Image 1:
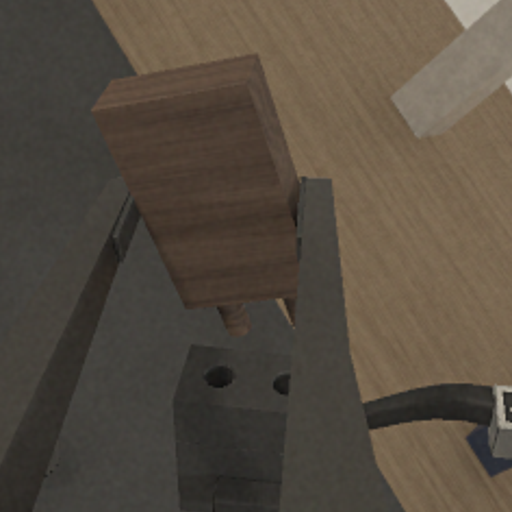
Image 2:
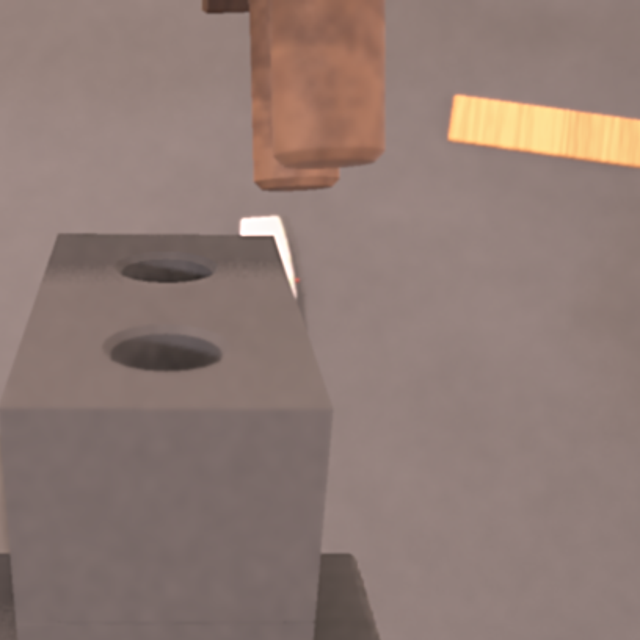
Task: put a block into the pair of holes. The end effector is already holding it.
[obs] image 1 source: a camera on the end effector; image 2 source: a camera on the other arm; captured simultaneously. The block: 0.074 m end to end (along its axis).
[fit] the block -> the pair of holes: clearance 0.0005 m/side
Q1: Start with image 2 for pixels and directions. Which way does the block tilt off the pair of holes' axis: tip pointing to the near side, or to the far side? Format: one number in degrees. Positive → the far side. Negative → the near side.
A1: -17

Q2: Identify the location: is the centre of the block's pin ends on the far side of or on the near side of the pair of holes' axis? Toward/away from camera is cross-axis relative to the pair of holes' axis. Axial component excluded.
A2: Near side

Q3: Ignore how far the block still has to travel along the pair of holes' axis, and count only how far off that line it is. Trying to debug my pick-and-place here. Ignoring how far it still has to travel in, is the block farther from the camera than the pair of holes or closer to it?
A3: Closer

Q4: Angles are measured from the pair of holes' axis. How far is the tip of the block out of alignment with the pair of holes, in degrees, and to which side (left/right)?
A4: 4 degrees, right

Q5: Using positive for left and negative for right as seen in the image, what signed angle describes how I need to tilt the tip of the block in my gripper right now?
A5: 4°

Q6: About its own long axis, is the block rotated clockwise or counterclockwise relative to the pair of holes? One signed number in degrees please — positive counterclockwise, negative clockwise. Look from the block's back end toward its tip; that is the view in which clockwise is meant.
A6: -1

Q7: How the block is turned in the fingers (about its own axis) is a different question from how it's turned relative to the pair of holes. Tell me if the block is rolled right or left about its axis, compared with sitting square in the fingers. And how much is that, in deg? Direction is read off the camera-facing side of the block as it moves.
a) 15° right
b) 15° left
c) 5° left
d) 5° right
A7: c

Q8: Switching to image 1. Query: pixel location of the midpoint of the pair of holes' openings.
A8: (253, 379)

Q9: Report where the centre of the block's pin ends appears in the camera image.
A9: (272, 326)

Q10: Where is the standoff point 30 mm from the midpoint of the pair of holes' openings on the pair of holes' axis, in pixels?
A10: (255, 292)

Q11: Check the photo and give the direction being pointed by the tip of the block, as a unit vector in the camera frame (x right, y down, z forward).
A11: [0.23, 0.79, 0.57]

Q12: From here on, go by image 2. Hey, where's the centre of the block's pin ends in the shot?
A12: (310, 177)

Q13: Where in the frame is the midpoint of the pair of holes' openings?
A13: (166, 302)

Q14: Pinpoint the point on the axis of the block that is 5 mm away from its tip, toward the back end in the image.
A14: (309, 102)

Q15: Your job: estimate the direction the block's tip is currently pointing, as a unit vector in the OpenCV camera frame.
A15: [0.04, 0.98, 0.19]

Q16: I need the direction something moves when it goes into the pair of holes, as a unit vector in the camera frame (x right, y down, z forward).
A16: [-0.01, 0.88, 0.48]

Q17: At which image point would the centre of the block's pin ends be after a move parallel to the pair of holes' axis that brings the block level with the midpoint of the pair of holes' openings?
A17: (301, 317)

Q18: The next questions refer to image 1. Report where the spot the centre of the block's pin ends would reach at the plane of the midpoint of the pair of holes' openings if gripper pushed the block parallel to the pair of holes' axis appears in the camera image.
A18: (271, 353)
